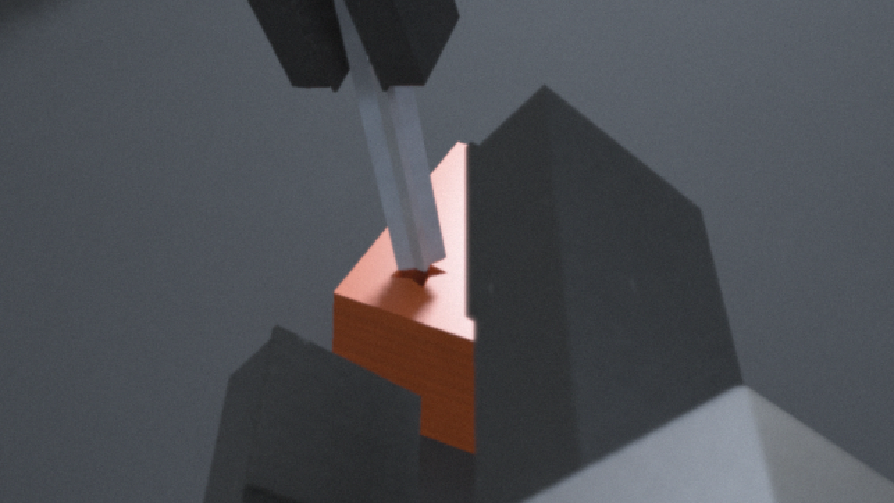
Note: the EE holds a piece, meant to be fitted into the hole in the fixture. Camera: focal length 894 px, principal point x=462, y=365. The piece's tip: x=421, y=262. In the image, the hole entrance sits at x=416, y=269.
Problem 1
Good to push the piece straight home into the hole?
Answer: Not yet. Swing the piece's rear end 16 degrees right and 7 degrees towards the camera, pivoting on its leading end. Turn it 2 degrees counterclockwise, as seen from its rear end. Move the piece 0.8 mm left and 1.4 mm away from the camera. Then push it straight in.

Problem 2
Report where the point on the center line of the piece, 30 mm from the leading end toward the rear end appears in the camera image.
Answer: x=391, y=124

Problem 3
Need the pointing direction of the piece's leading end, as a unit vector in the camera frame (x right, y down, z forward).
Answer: [0.16, 0.80, 0.58]

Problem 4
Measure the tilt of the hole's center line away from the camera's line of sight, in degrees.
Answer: 52 degrees

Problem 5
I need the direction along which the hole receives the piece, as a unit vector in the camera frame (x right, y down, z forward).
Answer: [-0.11, 0.72, 0.68]

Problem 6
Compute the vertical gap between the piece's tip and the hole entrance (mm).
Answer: 2.8 mm

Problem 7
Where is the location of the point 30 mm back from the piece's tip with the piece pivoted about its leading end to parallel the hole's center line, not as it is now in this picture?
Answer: x=434, y=132

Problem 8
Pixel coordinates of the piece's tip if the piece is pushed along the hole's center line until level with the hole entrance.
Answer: x=420, y=273

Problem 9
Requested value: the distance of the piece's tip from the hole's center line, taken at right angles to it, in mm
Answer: 1.6 mm
